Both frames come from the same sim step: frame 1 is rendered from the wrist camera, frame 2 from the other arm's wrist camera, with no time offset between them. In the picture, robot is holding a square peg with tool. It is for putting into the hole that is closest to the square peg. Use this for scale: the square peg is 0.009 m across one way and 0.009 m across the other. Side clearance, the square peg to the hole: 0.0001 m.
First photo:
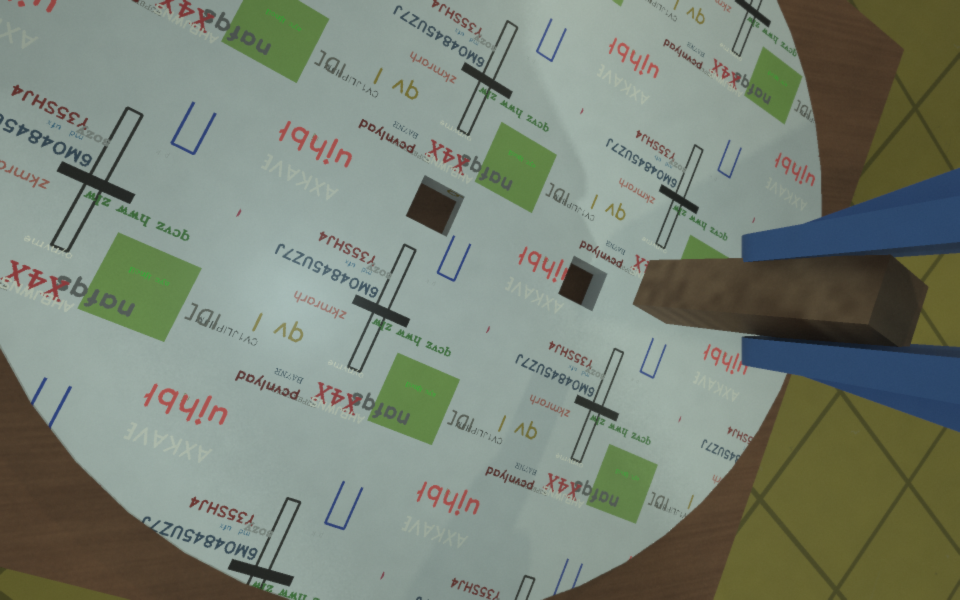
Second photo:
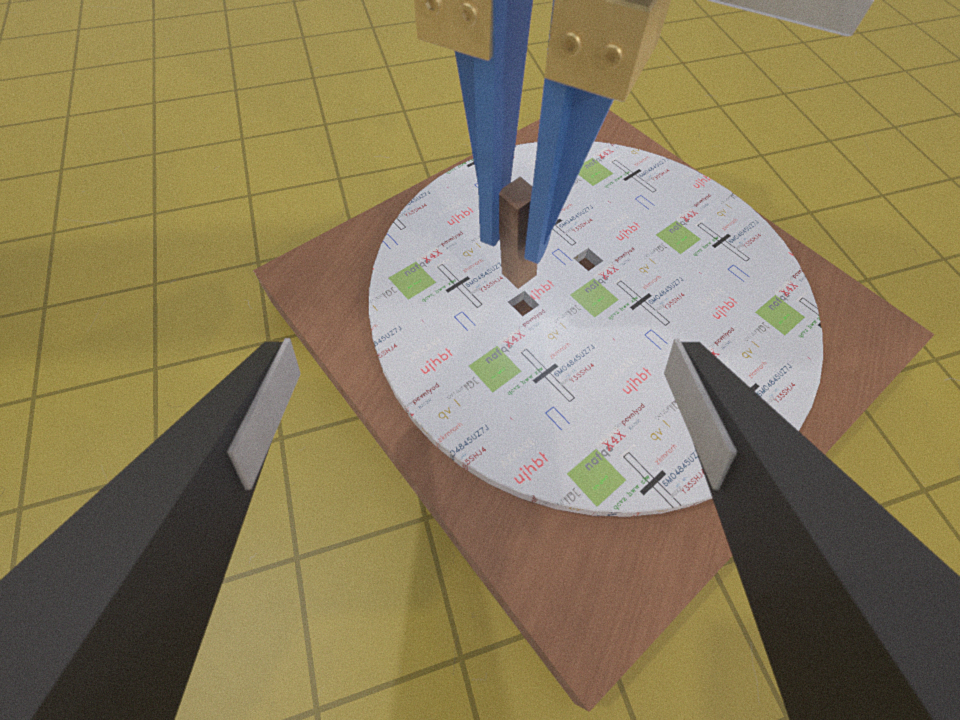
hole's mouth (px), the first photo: (583, 283)
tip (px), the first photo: (658, 292)
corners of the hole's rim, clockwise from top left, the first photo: (573, 255), (607, 273), (592, 311), (558, 293)
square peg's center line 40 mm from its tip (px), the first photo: (890, 304)
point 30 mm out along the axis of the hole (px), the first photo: (670, 278)
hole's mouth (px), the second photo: (523, 303)
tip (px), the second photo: (519, 274)
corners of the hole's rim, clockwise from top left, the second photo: (507, 301), (524, 290), (539, 304), (522, 316)
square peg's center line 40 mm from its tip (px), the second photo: (518, 195)
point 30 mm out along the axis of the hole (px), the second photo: (531, 252)
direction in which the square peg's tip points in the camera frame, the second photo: [0.07, 0.42, 0.91]
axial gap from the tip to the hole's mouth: 21 mm
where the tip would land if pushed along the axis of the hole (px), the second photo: (514, 308)
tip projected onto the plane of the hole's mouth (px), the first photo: (599, 293)
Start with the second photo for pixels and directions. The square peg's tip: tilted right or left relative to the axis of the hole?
right
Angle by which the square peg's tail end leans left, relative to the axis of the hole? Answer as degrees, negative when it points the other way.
5
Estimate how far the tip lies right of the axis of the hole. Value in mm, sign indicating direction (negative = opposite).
-3
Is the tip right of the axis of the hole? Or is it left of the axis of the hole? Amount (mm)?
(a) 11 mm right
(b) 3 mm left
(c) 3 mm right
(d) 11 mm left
b
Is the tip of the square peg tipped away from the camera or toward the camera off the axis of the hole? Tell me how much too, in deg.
away, 5°
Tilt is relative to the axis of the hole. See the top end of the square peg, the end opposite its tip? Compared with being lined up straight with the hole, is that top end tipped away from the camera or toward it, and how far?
Toward the camera, 5 degrees.
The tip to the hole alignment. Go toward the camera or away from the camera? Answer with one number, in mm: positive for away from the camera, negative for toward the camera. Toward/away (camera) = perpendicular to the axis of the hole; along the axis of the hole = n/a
3
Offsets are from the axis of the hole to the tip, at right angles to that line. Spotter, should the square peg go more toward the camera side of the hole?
No
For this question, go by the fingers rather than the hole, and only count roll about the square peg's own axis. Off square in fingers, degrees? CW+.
+24°
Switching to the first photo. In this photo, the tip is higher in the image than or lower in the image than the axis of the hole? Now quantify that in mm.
lower, 2 mm
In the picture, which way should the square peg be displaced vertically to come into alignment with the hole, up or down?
Up
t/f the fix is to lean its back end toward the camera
true
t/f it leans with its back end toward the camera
false
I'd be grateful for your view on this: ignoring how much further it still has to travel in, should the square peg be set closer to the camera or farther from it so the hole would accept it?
closer
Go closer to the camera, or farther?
Closer.
